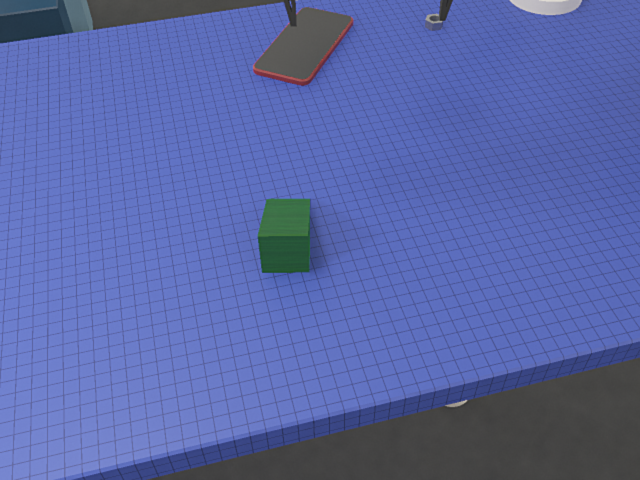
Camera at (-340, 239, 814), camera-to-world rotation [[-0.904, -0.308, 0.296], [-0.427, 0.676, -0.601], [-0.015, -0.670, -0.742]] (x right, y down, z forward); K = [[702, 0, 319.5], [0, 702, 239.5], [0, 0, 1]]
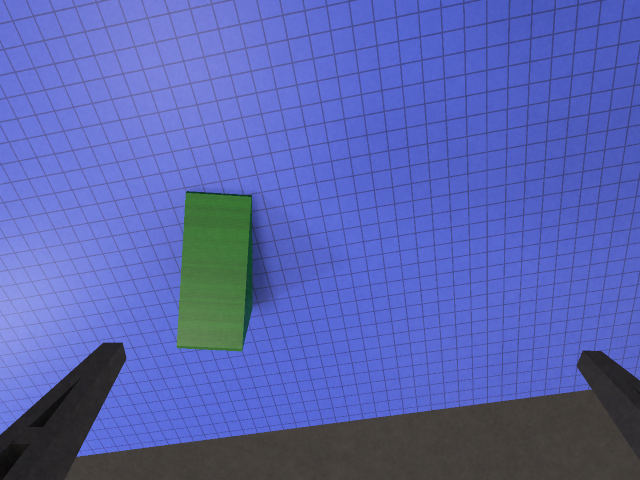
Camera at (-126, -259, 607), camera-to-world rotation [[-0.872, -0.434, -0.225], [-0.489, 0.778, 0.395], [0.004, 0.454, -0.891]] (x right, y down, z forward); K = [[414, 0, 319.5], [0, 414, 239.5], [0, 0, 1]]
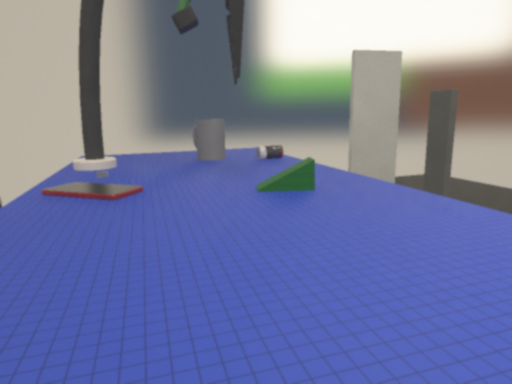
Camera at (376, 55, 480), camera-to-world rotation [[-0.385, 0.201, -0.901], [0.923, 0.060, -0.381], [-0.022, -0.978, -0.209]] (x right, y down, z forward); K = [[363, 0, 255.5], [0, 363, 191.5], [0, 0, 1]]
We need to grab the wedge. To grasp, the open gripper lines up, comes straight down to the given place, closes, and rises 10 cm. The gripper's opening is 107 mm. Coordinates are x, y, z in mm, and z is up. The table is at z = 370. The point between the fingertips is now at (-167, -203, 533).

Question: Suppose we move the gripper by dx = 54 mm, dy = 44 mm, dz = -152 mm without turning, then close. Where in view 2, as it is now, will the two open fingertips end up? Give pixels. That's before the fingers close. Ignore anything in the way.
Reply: (119, 182) and (306, 186)

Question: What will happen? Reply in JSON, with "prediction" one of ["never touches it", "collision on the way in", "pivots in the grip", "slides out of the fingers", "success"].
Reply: {"prediction": "never touches it"}

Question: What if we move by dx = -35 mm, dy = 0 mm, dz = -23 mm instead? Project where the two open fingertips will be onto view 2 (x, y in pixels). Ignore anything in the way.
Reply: (271, 341) and (622, 348)
